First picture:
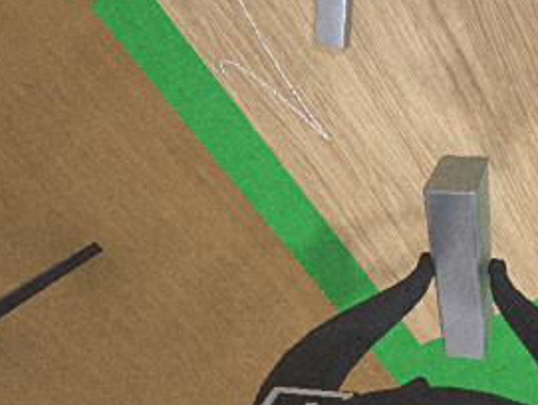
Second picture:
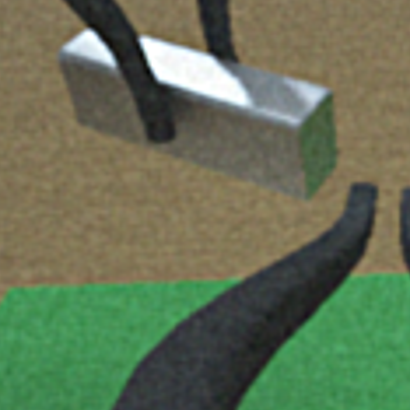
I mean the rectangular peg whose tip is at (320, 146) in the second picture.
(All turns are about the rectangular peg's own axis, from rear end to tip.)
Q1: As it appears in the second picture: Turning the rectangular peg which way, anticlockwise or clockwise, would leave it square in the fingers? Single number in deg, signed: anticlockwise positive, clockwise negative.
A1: -8
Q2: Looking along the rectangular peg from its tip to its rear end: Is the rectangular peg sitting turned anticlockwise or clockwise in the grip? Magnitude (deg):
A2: 8° anticlockwise
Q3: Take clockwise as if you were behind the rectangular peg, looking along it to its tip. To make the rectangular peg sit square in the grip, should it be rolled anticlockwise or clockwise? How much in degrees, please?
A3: 8° anticlockwise
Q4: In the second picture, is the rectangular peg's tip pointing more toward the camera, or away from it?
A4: Toward
